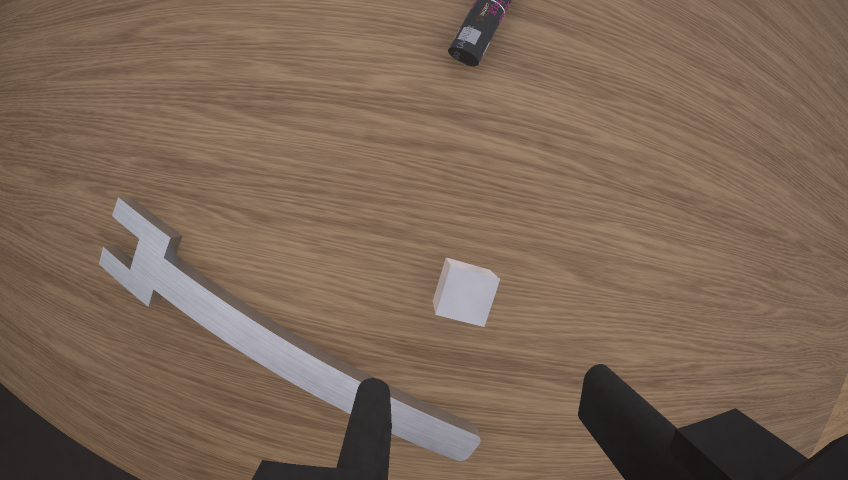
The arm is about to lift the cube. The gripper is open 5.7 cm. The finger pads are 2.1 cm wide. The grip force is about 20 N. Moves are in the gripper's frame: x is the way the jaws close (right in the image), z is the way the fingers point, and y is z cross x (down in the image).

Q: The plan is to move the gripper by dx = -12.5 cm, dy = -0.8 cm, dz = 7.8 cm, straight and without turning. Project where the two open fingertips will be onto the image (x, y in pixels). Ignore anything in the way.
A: [176, 298] and [265, 303]

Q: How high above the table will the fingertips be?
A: 0.3 cm

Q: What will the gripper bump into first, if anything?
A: The wrench
